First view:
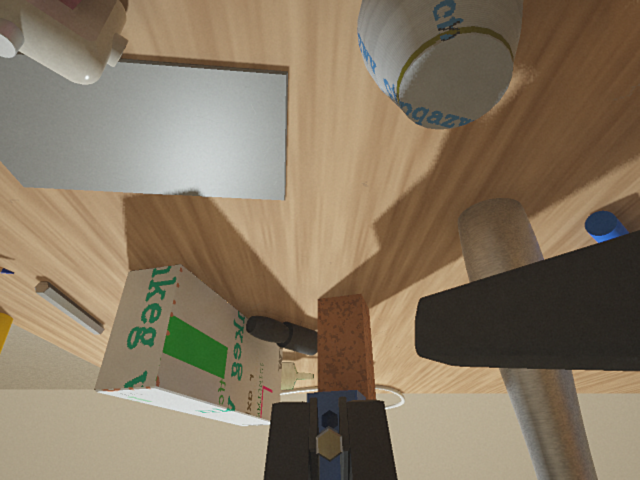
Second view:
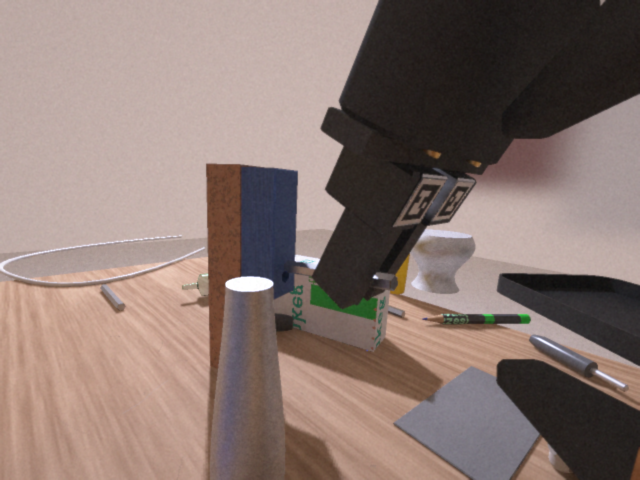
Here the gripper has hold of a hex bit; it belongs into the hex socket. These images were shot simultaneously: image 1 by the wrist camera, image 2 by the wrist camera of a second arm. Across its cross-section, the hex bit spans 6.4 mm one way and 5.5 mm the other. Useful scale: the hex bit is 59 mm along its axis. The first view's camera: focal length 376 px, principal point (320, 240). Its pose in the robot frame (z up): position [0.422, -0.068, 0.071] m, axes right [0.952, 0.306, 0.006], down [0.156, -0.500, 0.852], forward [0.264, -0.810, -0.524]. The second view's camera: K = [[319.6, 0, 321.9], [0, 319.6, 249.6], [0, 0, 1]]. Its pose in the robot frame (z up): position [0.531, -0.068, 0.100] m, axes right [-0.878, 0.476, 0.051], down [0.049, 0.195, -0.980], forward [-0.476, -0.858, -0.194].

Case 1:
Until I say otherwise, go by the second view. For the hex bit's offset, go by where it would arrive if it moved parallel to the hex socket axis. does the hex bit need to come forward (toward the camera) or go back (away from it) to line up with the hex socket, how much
back, 2 mm
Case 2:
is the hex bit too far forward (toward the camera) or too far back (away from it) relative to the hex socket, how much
too far forward, 2 mm
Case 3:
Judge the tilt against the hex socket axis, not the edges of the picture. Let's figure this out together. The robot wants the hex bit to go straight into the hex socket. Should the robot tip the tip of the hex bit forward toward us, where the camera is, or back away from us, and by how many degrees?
Forward toward us, 16 degrees.
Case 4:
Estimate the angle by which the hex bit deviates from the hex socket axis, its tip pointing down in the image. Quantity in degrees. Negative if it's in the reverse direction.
+1
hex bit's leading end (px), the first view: (329, 435)
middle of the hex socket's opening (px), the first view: (329, 420)
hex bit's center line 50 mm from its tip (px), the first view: (329, 442)
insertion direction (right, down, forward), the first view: [0.28, 0.50, 0.82]
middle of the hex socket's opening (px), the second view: (285, 276)
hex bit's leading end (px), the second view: (287, 266)
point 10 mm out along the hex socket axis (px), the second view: (302, 279)
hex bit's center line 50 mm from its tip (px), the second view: (373, 279)
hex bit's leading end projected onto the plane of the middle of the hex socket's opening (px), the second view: (285, 266)
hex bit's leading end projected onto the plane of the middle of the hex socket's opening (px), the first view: (329, 436)
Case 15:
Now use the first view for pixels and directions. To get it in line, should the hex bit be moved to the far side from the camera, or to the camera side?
To the far side from the camera, 2 mm.
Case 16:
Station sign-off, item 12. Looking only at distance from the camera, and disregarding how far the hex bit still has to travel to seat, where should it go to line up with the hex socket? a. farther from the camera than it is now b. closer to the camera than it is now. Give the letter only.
a
